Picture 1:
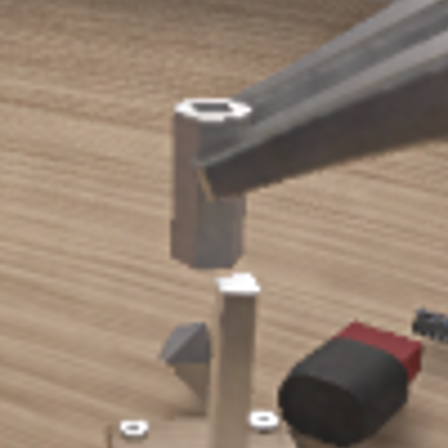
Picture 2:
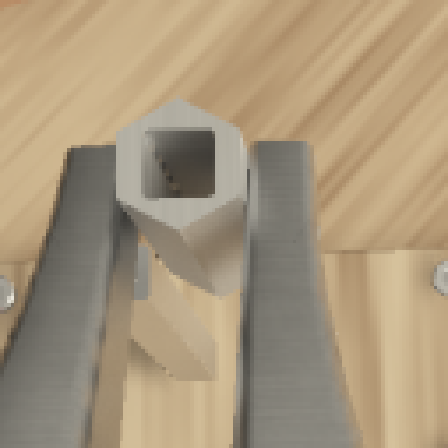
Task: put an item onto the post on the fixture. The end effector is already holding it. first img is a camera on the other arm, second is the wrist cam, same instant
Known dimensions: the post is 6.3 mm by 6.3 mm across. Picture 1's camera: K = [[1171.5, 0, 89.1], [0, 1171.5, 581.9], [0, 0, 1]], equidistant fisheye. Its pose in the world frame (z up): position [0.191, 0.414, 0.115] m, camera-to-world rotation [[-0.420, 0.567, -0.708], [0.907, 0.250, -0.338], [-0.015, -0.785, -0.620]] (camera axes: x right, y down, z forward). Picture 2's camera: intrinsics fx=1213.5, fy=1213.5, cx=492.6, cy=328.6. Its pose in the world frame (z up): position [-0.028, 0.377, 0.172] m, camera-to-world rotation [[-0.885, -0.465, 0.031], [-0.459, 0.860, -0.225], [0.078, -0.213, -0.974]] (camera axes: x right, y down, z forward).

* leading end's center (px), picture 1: (206, 258)
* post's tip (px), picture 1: (236, 284)
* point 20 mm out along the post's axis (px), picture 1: (241, 171)
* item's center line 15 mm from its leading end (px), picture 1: (210, 178)
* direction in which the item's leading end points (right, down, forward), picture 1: [0.01, 0.78, 0.62]
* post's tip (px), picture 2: (121, 273)
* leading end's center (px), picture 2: (220, 244)
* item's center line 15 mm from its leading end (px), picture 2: (199, 204)
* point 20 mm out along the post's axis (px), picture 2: (75, 220)
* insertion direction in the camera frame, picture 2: [-0.08, 0.21, 0.97]
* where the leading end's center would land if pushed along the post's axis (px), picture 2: (221, 245)
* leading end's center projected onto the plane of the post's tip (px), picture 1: (206, 259)

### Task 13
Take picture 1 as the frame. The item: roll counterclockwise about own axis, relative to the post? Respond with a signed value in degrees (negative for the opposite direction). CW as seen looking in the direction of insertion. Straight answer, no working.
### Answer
0

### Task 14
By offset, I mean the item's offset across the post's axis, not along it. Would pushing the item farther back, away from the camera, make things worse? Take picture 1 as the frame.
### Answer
Yes

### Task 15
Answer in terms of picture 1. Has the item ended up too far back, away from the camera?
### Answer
Yes
